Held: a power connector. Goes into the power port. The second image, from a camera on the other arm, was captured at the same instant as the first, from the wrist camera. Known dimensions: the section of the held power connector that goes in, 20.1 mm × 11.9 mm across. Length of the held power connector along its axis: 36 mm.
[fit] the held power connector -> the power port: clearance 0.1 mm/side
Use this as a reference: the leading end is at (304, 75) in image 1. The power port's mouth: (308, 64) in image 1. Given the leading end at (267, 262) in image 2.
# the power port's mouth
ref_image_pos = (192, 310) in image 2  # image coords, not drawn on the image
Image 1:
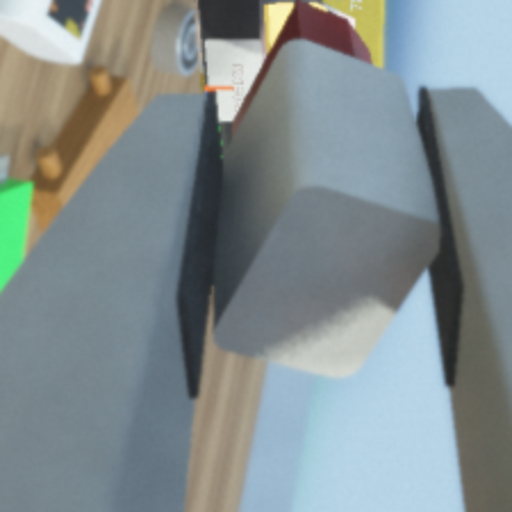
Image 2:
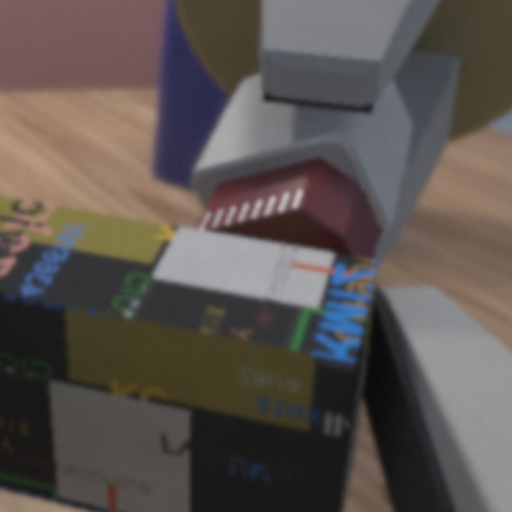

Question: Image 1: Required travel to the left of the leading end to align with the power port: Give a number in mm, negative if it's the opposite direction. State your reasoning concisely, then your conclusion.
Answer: Leading end at (304, 75), power port at (308, 64)
Gap along the axis ≈ 11.4 mm
Pushed straight in, it lands at (305, 31)
Its miss has a component of 3.4 px to the left
Scale that way ≈ 6.98 px/mm
Offset = 3.4 / 6.98 = 0.5 mm
Answer: -0.5
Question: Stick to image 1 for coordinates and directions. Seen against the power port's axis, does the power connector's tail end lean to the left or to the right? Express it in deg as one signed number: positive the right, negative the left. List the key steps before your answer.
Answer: Leading end at (304, 75)
30 mm back along its center line: (322, 239)
If it were straight, that would be at (303, 241)
The difference has a component of 18.9 px to the right
At about 9.84 px/mm, that's 18.9 / 9.84 = 1.9 mm
Its tail end leans asin(1.9 / 30) = 4° that way, so its leading end points to the left
Answer: 4
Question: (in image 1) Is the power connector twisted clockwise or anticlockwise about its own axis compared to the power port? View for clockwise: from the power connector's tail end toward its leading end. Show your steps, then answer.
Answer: Across its leading end, its midline runs from (263, 61) to (345, 90)
Matched to the power port, that would run from (259, 78) to (350, 73)
So it's rolled about 26° clockwise
Answer: clockwise
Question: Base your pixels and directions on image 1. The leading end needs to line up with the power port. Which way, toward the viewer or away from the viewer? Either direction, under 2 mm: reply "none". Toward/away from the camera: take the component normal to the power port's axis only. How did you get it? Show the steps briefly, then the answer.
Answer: Image 1: leading end at (304, 75), power port at (308, 64)
Image 2: leading end at (267, 262), power port at (192, 310)
Let g be the gap along the axis, d the offset away from image 1's camera, and s the offset to the right in image 1
s ≈ -0.5 mm
In image 1 it looks 1.5 mm out along the axis: 0.55 g + 0.84 d = 1.5
In image 2 it looks 8.6 mm out along the axis: 0.66 g - 0.26 d + 0.71 s = 8.6
Solving: g = 11.3 mm, d = -5.6 mm
Answer: away
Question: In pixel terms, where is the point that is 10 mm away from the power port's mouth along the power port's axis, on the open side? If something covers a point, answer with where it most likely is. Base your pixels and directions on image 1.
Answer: (308, 105)
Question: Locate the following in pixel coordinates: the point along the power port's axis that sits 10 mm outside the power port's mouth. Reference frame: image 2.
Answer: (216, 258)
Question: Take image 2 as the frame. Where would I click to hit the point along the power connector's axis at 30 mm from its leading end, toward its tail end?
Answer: (316, 130)
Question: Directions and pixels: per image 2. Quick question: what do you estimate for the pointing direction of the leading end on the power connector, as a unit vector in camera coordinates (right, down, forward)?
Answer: [-0.29, 0.52, -0.80]
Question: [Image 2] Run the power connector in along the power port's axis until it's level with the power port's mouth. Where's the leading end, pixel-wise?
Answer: (243, 322)
